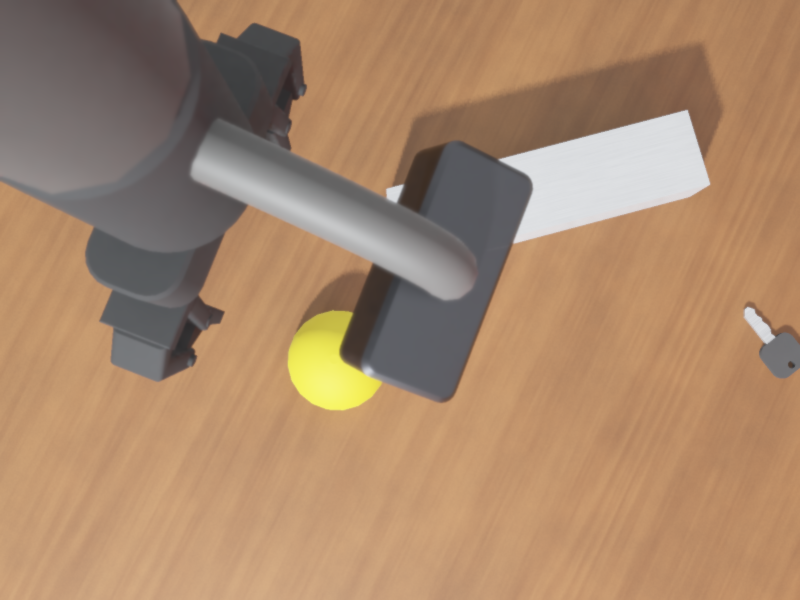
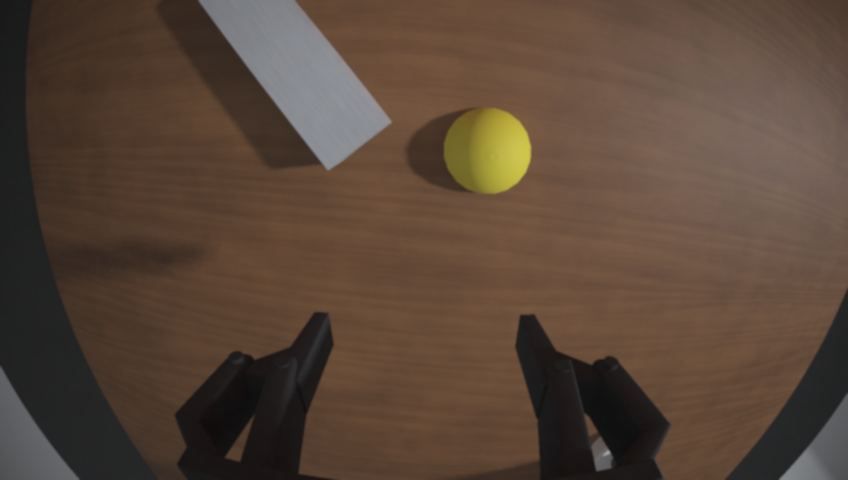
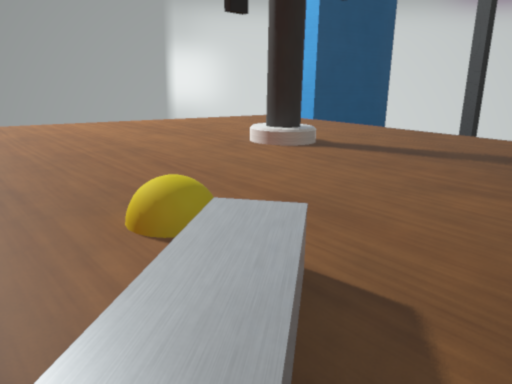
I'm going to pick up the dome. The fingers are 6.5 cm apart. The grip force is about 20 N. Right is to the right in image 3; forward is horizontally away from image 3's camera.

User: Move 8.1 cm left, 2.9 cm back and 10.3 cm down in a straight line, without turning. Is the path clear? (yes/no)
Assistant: yes
